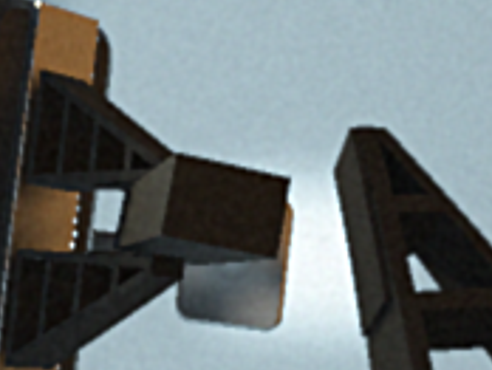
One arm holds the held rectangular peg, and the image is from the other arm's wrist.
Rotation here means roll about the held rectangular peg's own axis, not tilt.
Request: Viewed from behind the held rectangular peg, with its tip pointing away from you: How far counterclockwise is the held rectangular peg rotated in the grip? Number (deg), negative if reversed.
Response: 5
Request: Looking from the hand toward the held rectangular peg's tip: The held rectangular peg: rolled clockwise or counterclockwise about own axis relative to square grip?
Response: Counterclockwise
